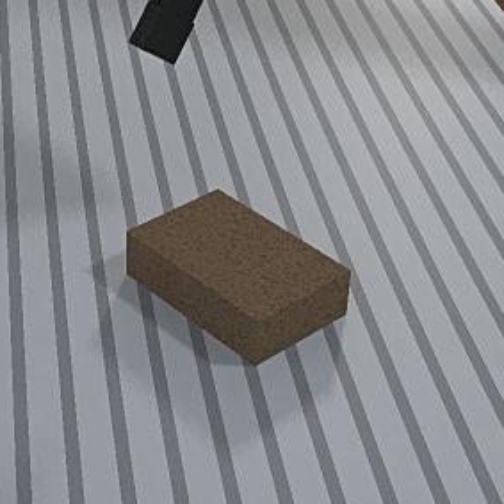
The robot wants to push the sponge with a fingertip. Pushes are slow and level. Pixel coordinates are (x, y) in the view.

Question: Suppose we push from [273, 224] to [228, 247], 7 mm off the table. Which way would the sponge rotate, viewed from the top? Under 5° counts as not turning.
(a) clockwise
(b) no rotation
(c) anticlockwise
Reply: c
